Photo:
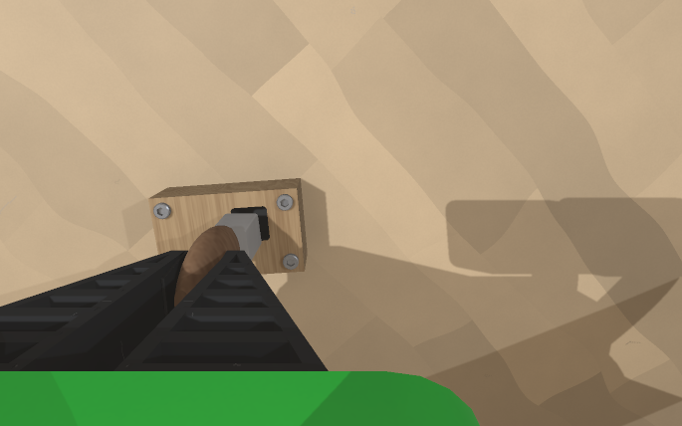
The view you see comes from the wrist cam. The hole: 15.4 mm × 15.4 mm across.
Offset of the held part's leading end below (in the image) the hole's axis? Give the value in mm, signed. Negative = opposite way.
0.7
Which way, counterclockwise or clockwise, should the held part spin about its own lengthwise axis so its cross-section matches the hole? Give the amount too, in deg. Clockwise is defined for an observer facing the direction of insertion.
1° counterclockwise
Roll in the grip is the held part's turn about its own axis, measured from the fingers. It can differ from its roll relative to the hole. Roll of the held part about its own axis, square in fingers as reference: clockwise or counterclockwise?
Counterclockwise
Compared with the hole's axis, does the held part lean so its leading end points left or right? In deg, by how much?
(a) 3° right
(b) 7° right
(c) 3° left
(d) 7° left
b
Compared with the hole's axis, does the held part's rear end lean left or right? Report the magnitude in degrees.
7° left
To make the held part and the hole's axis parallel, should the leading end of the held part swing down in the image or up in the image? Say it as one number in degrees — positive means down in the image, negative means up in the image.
7
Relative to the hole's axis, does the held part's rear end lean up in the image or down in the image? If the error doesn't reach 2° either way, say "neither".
Down
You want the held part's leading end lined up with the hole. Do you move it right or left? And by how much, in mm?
2.2 mm right
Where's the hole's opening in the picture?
(250, 224)
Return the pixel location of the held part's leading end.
(243, 228)
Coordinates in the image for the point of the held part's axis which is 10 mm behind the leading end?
(235, 239)
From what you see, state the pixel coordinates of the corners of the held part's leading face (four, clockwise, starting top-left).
(225, 213), (257, 213), (261, 243), (230, 243)
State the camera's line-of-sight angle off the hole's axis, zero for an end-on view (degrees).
21
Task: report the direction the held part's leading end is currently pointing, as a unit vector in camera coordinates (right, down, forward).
[0.12, -0.35, 0.93]
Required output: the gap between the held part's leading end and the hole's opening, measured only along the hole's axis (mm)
3.7
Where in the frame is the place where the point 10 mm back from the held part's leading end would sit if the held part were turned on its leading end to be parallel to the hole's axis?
(238, 236)
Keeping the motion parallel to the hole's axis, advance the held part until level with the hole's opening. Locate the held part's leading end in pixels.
(245, 225)
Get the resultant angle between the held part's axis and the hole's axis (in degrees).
10
